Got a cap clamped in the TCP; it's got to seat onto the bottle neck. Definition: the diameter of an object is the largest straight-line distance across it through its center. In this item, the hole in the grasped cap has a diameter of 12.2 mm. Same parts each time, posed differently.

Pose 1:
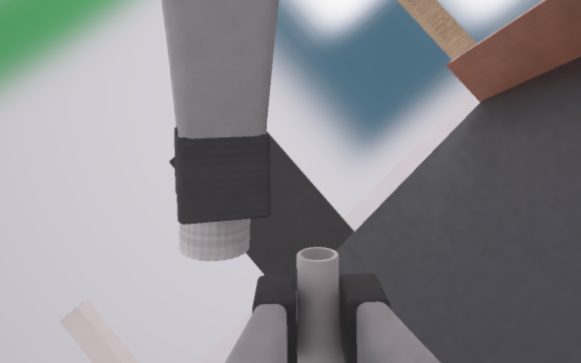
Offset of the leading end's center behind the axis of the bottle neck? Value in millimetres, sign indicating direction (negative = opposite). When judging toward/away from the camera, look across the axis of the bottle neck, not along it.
-7.2

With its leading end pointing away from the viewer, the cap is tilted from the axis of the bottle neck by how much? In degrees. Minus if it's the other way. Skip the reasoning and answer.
4

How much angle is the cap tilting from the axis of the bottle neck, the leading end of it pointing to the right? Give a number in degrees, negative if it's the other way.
-3
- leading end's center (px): [214, 246]

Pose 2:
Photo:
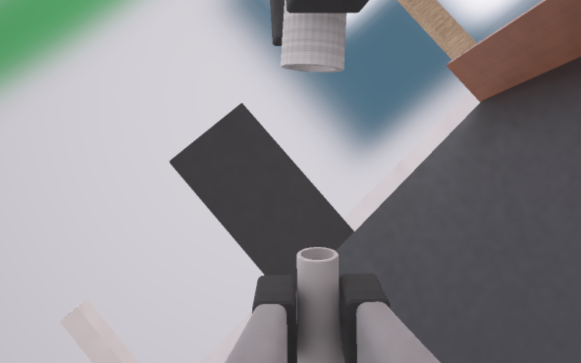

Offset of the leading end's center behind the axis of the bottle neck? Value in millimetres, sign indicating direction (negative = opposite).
2.1

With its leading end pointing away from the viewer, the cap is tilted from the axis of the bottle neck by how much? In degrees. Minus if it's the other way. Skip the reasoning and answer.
-4

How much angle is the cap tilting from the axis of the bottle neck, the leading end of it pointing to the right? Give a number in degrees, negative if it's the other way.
-4
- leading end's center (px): [312, 68]

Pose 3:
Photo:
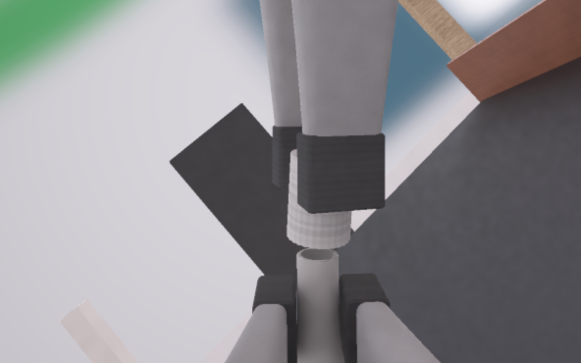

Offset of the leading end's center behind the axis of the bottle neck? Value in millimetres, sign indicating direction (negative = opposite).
1.5

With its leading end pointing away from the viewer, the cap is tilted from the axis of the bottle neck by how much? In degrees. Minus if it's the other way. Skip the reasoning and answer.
5

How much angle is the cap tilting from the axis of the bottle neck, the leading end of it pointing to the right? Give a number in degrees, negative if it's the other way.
-4
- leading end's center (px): [318, 235]

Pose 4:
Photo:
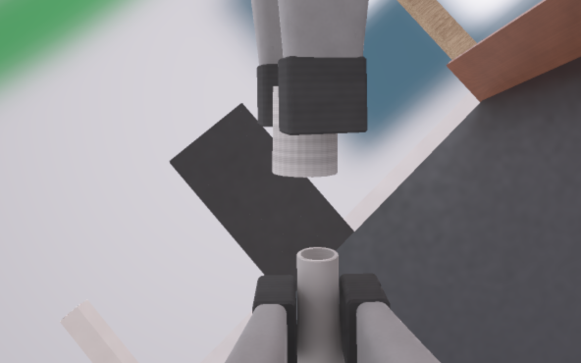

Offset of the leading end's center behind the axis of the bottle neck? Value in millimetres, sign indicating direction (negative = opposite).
-1.7

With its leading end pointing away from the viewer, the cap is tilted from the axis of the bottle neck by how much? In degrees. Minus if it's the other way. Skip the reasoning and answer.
-2

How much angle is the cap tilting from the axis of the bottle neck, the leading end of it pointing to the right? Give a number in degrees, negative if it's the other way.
-1
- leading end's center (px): [304, 172]

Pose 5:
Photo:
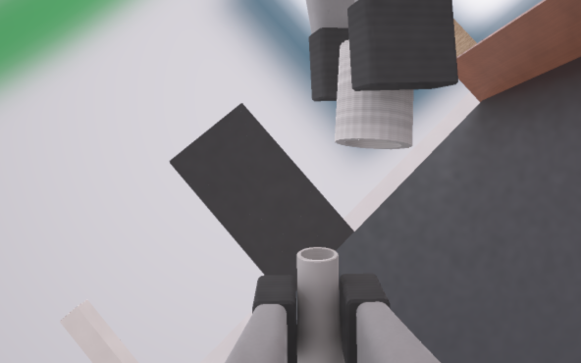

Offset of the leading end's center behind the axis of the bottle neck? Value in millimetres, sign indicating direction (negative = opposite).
-18.6

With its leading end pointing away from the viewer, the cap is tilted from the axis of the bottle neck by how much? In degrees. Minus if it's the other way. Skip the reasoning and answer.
-14

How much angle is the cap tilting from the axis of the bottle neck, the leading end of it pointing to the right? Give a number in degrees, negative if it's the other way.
-4
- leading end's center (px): [372, 144]

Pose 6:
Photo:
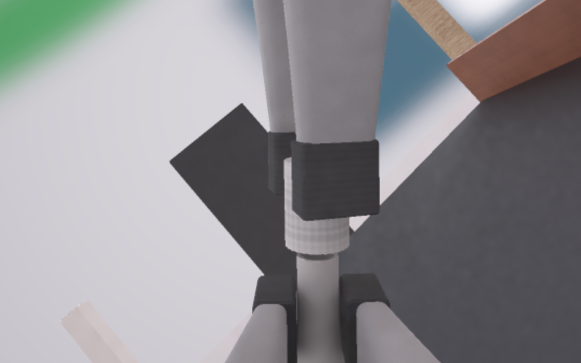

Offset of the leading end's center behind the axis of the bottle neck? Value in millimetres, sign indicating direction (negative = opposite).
0.0

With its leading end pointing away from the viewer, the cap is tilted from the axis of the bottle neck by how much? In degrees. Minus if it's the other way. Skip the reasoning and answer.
0

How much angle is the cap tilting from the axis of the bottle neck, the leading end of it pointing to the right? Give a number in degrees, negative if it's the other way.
0
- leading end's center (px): [317, 243]

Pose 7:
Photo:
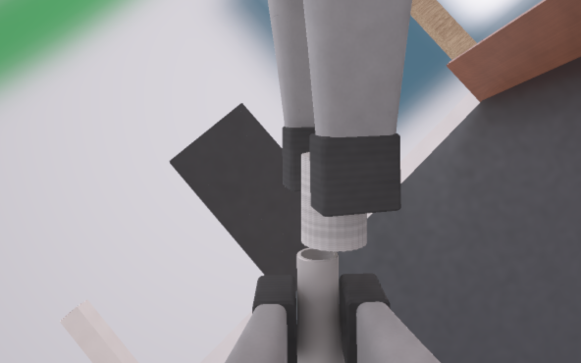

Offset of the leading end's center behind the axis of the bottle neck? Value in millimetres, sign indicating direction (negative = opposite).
-2.6

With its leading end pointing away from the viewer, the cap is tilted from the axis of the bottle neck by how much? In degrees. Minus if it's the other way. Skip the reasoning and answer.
-1

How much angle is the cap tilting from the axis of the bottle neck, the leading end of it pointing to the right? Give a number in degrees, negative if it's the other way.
-1
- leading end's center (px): [334, 240]

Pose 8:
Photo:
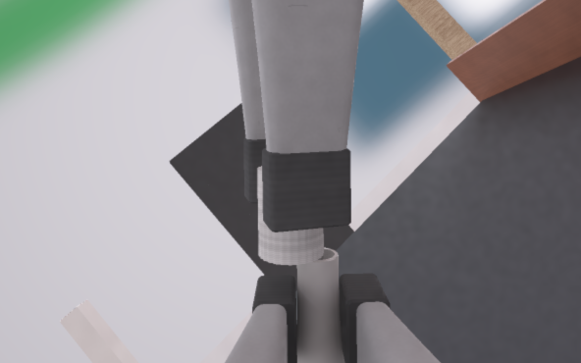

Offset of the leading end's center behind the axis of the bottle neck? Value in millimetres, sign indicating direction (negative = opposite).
-2.0

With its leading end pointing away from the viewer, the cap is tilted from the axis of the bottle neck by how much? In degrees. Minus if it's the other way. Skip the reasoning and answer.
0

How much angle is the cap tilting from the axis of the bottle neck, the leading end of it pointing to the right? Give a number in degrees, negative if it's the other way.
0
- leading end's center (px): [291, 253]
